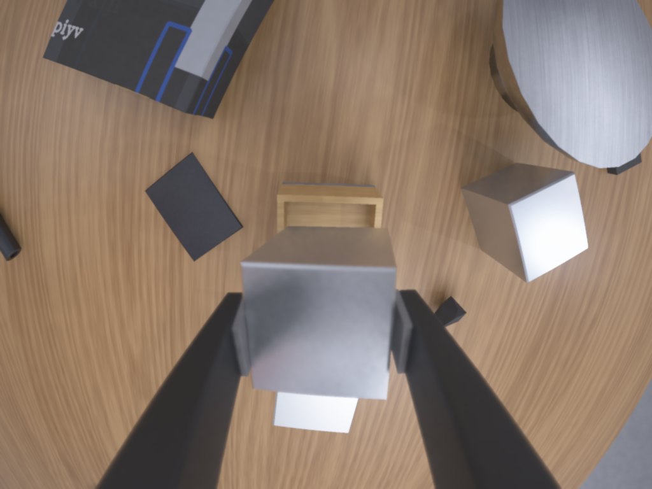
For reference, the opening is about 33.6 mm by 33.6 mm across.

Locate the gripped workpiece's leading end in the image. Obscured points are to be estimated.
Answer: (337, 274)
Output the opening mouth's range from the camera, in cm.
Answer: 13.3 cm
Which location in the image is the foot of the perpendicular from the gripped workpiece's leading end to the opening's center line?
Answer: (330, 269)
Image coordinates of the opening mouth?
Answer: (328, 245)
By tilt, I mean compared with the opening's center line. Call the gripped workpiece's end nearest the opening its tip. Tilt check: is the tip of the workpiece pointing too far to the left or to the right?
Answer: right
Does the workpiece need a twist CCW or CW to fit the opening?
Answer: It needs a 2.7° twist CW.
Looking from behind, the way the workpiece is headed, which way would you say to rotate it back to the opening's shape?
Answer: Clockwise.
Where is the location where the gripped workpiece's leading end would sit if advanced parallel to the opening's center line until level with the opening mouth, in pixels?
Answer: (334, 250)
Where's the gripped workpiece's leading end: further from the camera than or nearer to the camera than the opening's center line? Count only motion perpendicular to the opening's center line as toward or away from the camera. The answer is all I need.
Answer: further
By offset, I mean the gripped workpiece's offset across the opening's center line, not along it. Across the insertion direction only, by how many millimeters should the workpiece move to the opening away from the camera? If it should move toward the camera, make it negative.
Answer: -2 mm
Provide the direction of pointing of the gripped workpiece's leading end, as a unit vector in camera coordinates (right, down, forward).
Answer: [0.13, -0.22, 0.97]
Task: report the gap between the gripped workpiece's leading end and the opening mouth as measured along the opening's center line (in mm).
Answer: 21 mm
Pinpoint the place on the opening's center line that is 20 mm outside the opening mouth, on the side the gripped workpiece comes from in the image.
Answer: (330, 268)
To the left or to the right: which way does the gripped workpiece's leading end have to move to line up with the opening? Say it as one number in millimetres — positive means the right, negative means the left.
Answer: -2
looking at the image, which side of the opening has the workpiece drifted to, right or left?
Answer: right
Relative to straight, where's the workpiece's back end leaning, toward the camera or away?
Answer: It's leaning toward the camera.
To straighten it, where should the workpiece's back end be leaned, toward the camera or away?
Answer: It should be leaned away from the camera.
